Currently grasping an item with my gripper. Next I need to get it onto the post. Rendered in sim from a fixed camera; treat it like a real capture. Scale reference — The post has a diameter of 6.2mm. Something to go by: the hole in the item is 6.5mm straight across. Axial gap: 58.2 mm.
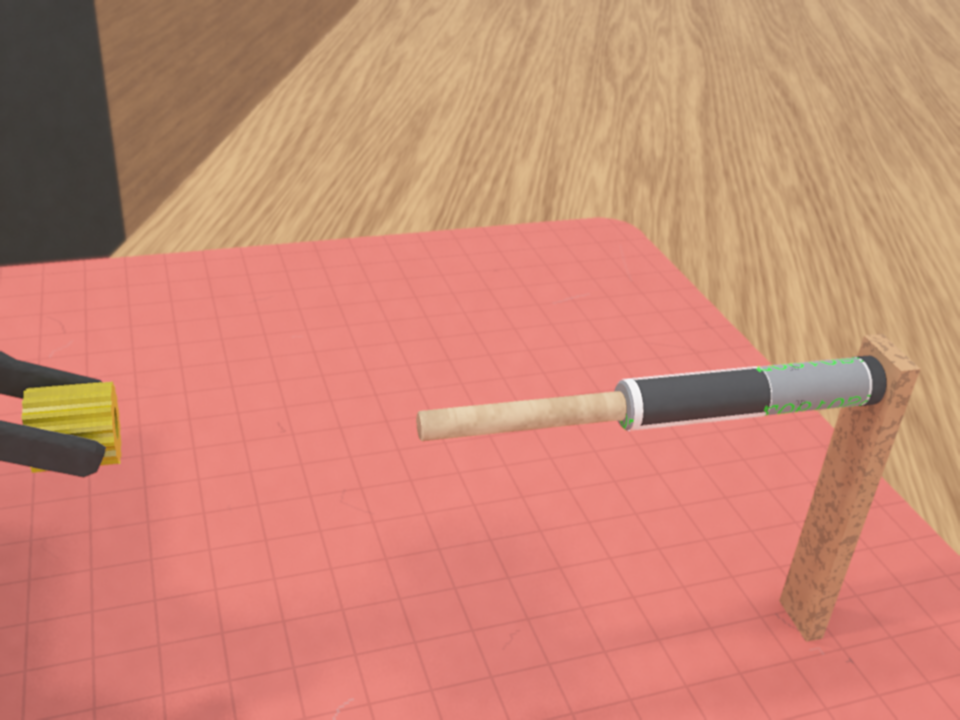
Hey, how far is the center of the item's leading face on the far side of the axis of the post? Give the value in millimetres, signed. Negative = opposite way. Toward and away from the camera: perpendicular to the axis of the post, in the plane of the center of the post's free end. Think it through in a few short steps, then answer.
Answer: Leading end at (116, 422), post at (418, 426)
Gap along the axis ≈ 58.2 mm
Pushed straight on, it lands at (408, 395)
Its miss has a component of 7.2 px farther from the camera
Scale that way ≈ 0.88 px/mm
Offset = 7.2 / 0.88 = 8.2 mm
So: 8.2
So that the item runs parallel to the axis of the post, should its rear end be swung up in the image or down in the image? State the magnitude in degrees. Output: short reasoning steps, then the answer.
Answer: Leading end at (116, 422)
10 mm back along its center line: (61, 428)
If it were straight, that would be at (61, 428)
The difference has a component of 0.0 px down in the image
At about 5.18 px/mm, that's 0.0 / 5.18 = 0.0 mm
Its rear end leans asin(0.0 / 10) = 0° that way
So: 0 deg
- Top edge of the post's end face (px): (417, 411)
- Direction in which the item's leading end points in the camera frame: [0.96, -0.08, 0.25]
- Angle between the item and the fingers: 24 deg
